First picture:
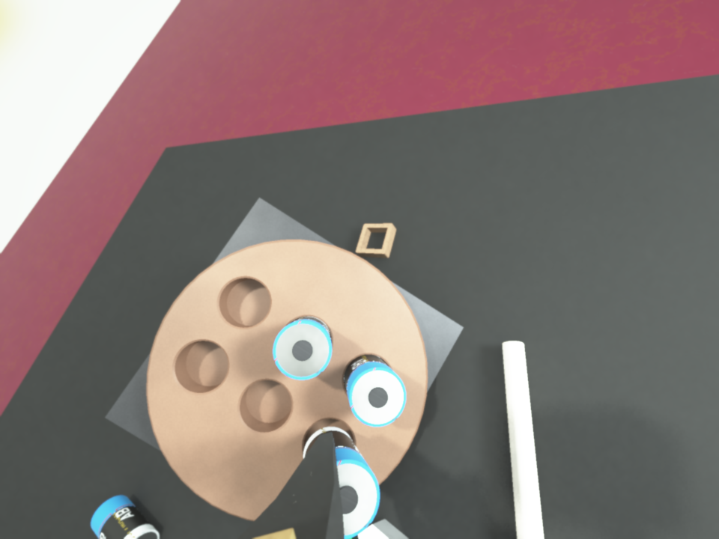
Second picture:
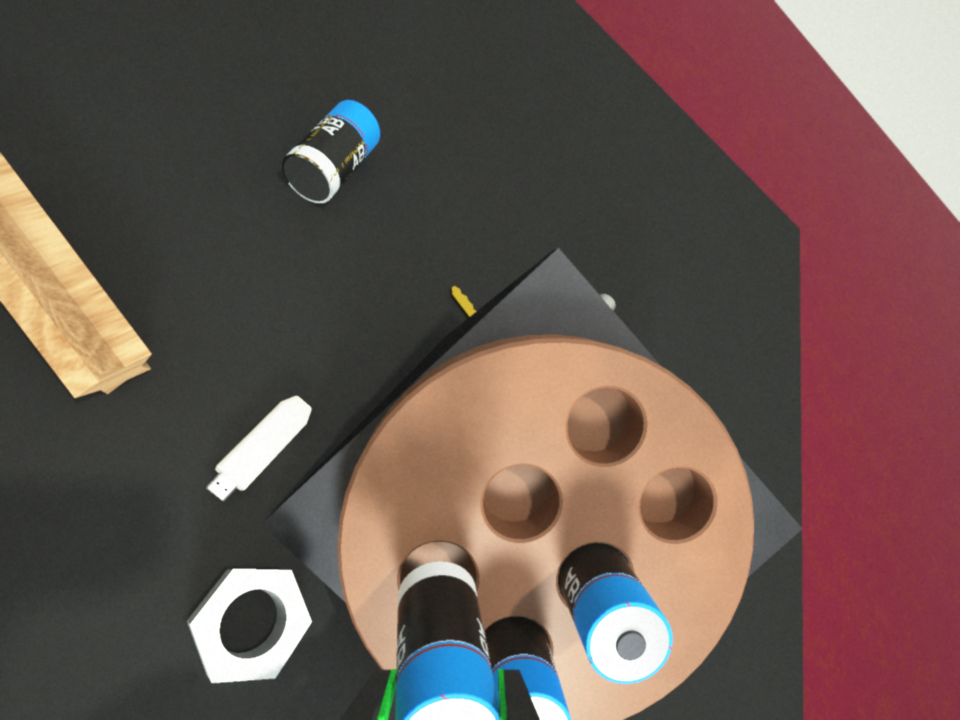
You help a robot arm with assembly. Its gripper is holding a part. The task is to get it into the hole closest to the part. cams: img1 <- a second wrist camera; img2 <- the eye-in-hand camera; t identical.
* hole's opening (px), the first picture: (329, 445)
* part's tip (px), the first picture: (329, 454)
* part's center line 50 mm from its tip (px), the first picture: (345, 498)
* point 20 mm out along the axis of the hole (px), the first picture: (329, 463)
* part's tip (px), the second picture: (437, 594)
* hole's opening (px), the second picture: (438, 579)
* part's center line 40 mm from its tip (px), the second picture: (446, 701)
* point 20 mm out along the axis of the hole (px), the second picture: (437, 614)
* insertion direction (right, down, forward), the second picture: [-0.07, -0.12, 0.99]
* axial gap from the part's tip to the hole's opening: 0.96 cm
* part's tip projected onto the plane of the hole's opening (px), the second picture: (437, 579)
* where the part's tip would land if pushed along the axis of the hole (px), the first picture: (328, 446)

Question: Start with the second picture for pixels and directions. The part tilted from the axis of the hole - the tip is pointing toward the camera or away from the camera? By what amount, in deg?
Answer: toward, 7°

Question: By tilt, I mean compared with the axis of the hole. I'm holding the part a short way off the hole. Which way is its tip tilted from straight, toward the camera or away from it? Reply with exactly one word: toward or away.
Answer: toward
